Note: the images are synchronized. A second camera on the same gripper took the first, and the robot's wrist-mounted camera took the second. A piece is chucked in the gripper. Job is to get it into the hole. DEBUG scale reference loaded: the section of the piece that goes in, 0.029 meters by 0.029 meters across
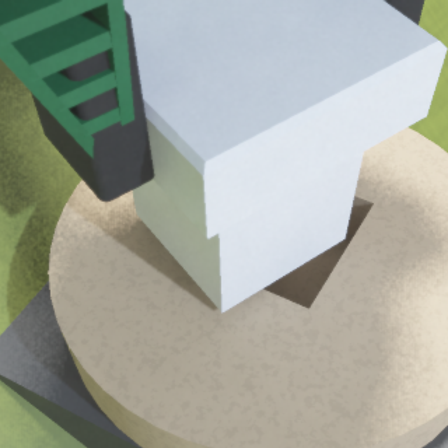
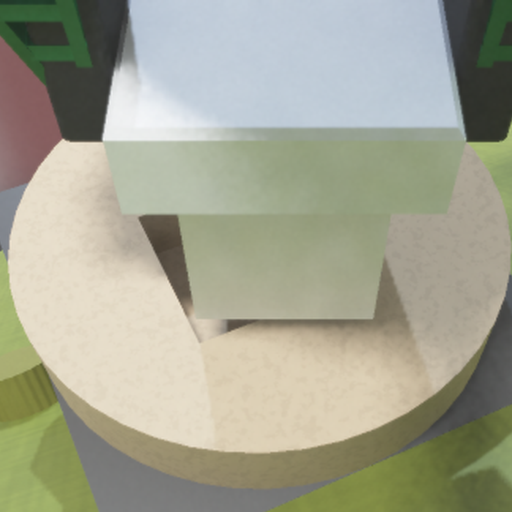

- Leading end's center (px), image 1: [239, 226]
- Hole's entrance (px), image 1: [274, 225]
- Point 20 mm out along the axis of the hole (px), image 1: [278, 143]
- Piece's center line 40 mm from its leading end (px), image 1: [240, 33]
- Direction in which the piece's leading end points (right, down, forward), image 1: [0.00, 0.48, 0.88]
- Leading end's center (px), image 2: [284, 251]
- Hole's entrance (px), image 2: [246, 248]
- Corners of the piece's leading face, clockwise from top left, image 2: [204, 190], [363, 190], [373, 319], [195, 319]
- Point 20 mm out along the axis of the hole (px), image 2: [239, 160]
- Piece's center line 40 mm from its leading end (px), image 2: [284, 33]
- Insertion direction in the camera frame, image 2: [0.01, 0.45, 0.89]
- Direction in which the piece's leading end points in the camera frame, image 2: [0.00, 0.48, 0.88]
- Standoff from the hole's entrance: 1.9 mm
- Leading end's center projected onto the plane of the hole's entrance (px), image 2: [284, 258]
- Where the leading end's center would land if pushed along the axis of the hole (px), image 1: [239, 233]
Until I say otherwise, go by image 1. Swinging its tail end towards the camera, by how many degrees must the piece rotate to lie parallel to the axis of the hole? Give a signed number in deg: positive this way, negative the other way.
-1.7
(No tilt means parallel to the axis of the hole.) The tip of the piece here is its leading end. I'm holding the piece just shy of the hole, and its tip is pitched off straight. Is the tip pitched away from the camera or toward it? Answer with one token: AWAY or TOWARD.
AWAY
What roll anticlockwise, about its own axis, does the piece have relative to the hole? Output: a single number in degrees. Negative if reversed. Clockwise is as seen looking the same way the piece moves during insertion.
-24.7
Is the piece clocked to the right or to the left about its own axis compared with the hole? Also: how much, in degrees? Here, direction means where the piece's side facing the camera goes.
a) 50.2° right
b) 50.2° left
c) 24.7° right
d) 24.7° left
d
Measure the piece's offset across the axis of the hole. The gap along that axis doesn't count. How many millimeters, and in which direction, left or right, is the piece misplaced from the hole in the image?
6.8 mm, left
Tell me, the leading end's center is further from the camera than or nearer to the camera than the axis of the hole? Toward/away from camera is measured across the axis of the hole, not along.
Nearer
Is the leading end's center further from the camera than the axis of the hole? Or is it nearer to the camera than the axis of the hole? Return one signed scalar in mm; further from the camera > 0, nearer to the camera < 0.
-2.2
